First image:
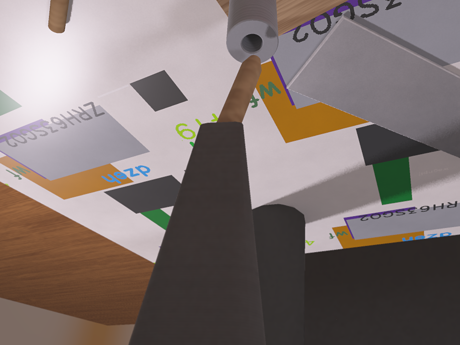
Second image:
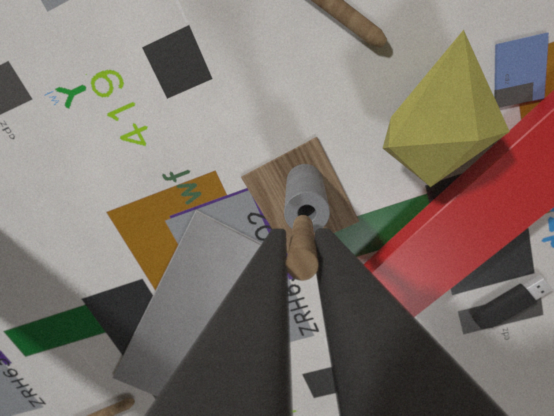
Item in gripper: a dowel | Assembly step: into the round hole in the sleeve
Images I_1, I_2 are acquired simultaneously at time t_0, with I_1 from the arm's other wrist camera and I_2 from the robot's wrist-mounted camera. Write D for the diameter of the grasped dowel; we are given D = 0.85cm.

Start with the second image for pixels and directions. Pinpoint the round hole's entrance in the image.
(306, 213)
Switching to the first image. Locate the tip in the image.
(254, 60)
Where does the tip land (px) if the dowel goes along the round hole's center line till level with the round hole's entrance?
(254, 47)
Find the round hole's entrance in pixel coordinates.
(252, 43)
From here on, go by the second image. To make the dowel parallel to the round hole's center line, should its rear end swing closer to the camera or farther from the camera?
farther
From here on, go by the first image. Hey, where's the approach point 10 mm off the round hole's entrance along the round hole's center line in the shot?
(252, 59)
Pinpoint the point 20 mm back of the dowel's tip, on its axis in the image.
(240, 95)
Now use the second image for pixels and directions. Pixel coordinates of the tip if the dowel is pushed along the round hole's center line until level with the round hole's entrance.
(302, 215)
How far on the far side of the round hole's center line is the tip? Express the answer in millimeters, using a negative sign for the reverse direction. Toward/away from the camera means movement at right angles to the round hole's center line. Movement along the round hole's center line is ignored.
1
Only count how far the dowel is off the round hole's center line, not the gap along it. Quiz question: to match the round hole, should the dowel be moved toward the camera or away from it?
Toward it
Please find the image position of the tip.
(303, 222)
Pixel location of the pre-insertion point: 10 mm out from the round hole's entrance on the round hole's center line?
(307, 222)
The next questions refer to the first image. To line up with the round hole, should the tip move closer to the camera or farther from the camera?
closer
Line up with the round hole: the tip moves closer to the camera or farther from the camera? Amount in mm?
2 mm closer
